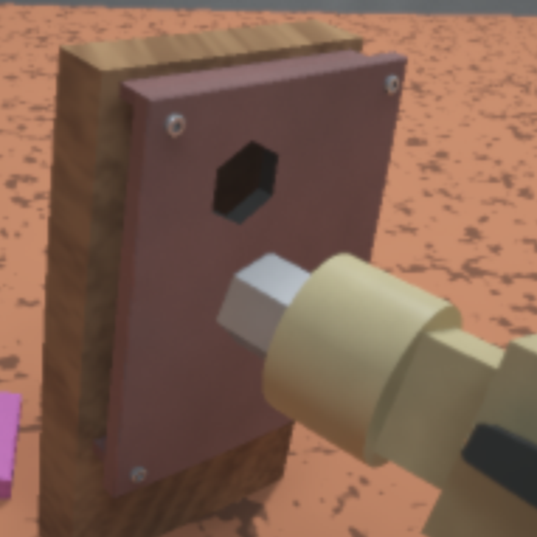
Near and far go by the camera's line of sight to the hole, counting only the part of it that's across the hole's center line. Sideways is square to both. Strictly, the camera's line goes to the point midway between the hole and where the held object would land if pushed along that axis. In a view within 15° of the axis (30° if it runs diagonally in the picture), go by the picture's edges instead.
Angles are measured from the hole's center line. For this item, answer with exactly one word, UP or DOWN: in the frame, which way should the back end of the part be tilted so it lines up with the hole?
DOWN
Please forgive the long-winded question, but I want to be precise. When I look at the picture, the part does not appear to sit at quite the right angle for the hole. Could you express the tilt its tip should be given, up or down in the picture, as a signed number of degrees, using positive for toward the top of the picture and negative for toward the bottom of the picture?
+3°
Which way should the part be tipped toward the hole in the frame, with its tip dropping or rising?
rising
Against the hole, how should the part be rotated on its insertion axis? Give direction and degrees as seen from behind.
Anticlockwise 19°
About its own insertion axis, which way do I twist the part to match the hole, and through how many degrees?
Counterclockwise, through 19 degrees.
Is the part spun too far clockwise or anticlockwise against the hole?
clockwise
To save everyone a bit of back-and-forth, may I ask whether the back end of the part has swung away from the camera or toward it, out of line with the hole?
Away
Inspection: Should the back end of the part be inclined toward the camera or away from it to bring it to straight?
The back end should be inclined 4° toward the camera.
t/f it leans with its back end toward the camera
false
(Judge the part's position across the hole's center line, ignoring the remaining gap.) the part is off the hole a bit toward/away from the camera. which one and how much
toward, 4.7 mm
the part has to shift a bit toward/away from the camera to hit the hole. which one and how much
away, 4.7 mm
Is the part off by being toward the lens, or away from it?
Toward the lens, 4.7 mm.
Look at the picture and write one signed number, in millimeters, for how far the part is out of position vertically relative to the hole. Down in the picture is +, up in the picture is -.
+17.4 mm
